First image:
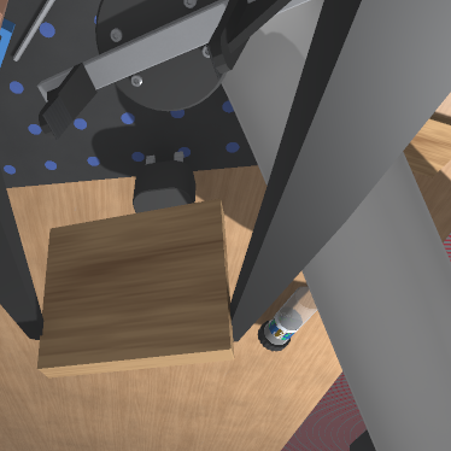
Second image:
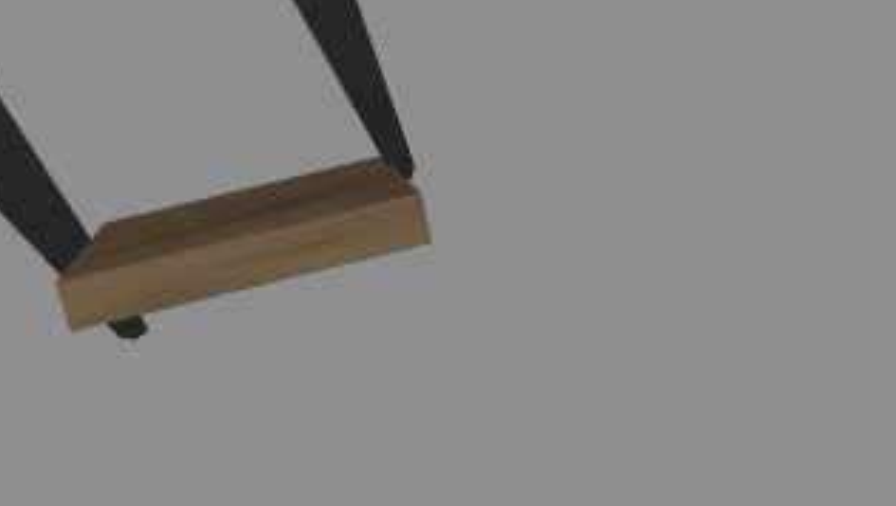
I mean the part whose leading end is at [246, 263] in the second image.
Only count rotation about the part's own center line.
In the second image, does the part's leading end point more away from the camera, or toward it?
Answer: toward
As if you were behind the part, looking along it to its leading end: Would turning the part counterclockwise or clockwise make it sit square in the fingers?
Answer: clockwise
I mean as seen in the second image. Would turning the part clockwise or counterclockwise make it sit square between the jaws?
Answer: counterclockwise
